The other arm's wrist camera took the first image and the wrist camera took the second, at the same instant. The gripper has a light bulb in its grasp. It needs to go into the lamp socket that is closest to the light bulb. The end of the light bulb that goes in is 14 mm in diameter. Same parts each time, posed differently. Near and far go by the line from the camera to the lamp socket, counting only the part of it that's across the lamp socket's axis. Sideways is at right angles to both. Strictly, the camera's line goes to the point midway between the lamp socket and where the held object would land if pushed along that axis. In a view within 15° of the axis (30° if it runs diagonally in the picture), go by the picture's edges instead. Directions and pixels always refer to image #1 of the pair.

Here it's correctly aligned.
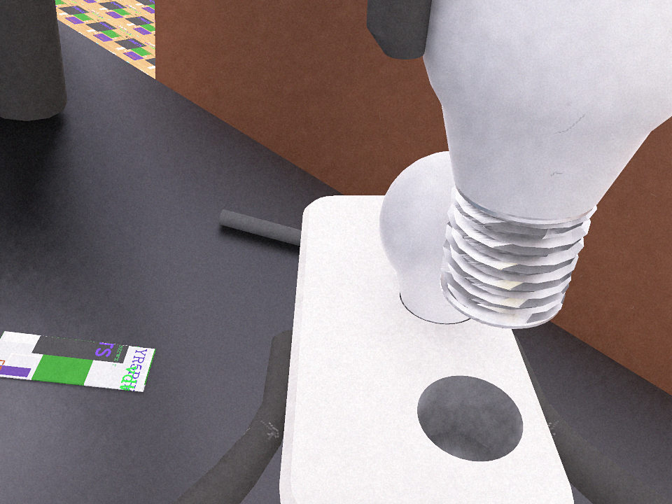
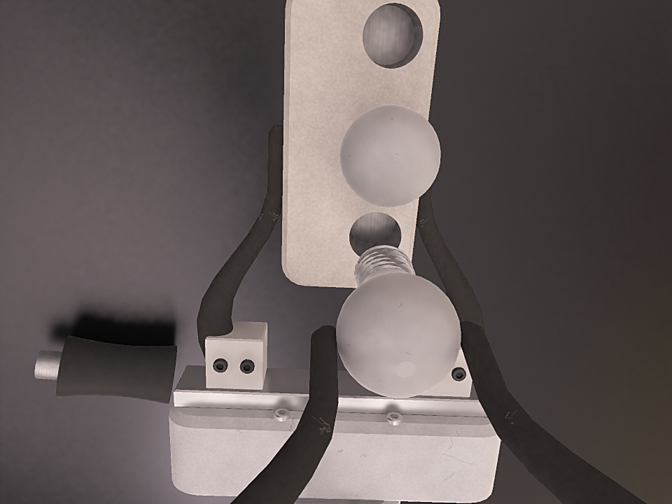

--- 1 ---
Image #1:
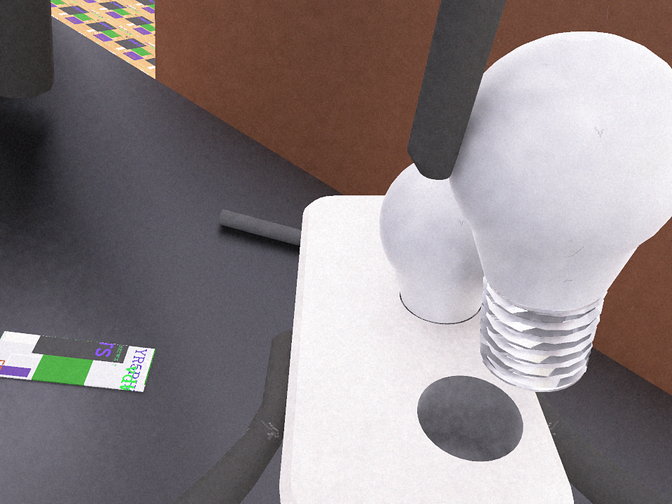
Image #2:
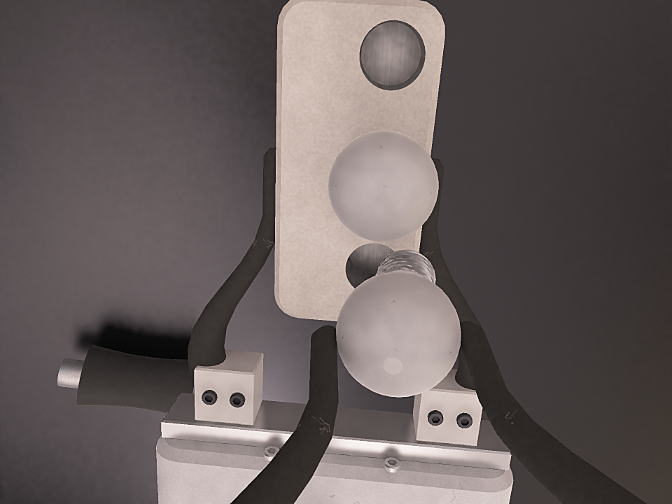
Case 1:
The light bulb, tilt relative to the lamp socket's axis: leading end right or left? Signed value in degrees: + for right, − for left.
+6
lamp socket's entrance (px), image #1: [469, 415]

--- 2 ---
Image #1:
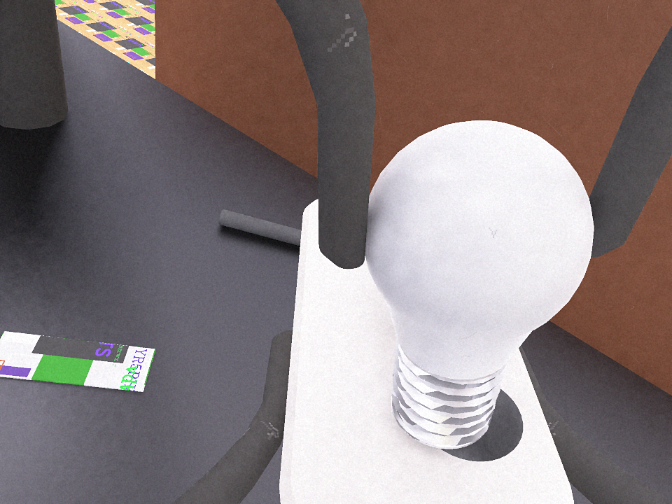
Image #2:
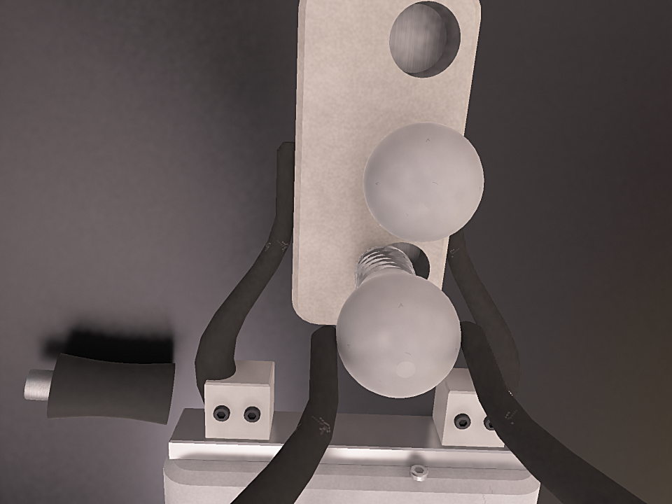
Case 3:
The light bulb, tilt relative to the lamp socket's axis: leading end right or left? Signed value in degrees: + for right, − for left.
0
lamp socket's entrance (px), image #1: [469, 415]
